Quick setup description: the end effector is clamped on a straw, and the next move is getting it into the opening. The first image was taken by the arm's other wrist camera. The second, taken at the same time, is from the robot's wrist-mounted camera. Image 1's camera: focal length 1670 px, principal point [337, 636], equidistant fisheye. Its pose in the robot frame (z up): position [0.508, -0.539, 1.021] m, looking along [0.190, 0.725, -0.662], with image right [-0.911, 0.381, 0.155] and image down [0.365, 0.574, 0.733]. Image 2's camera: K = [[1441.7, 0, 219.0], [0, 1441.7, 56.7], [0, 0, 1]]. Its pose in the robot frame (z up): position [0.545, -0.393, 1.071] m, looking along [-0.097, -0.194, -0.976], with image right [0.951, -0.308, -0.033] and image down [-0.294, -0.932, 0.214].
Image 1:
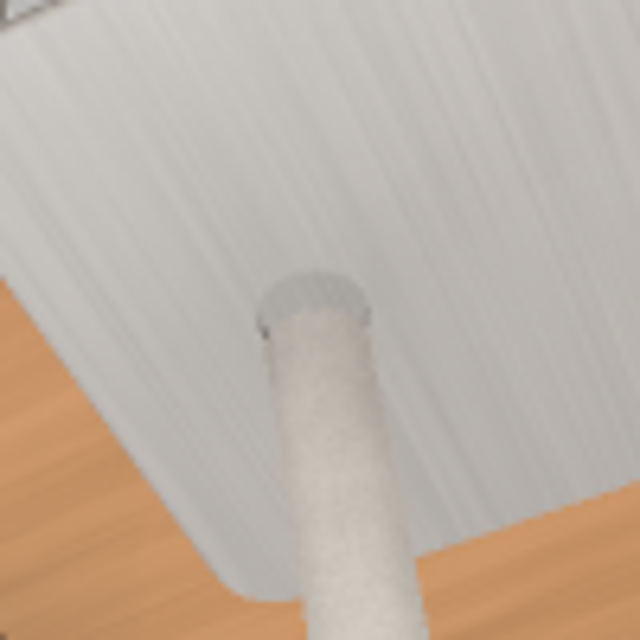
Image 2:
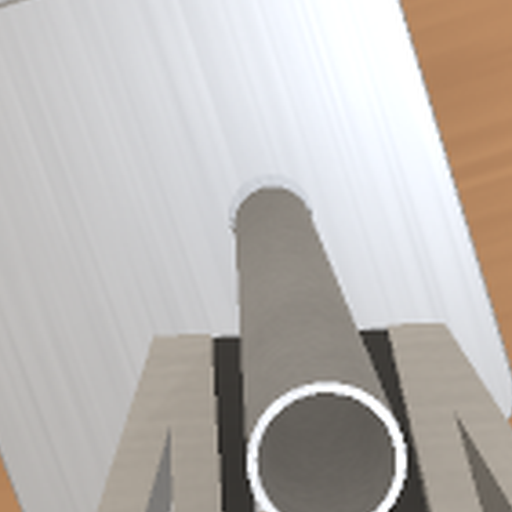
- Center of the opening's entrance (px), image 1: [313, 315]
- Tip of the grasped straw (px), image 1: [317, 344]
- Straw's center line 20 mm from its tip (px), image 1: [348, 523]
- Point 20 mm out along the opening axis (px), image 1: [332, 464]
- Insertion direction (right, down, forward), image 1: [-0.09, -0.76, 0.65]
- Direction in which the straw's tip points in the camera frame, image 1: [-0.14, -0.84, 0.52]
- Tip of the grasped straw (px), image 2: [272, 224]
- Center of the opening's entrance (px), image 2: [270, 214]
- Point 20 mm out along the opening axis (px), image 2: [282, 267]
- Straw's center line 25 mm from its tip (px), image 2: [281, 261]
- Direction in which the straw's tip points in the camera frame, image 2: [0.00, -0.04, 1.00]
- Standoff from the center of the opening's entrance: 4 mm
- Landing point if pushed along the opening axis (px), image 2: [270, 214]
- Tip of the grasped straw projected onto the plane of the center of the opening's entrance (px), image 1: [313, 315]
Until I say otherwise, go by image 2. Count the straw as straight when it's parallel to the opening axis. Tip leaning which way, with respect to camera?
Away from the camera.
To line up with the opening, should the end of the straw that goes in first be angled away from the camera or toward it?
toward
